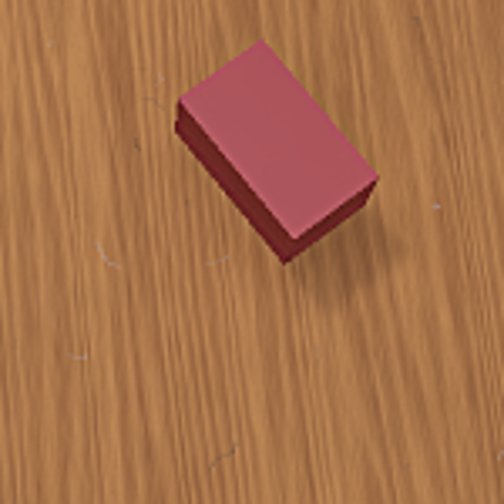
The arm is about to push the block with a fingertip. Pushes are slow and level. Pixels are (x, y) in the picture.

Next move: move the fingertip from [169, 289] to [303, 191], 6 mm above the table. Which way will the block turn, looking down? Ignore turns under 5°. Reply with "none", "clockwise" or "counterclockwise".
counterclockwise
